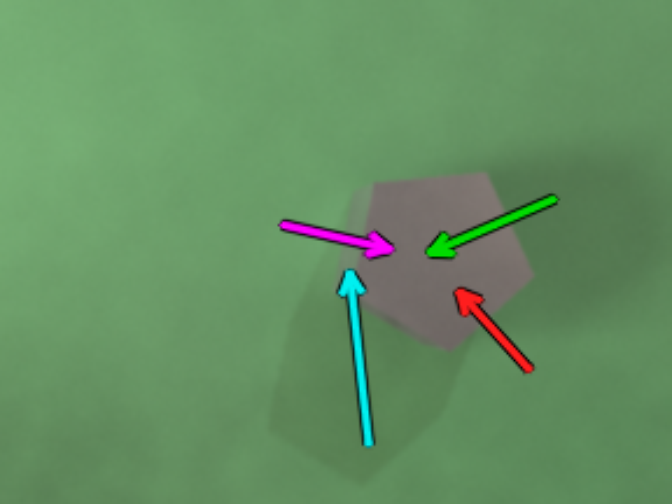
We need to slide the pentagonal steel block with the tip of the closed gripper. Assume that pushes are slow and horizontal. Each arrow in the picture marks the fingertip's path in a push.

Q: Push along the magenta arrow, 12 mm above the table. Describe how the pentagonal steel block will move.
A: It slides along with almost no turn.
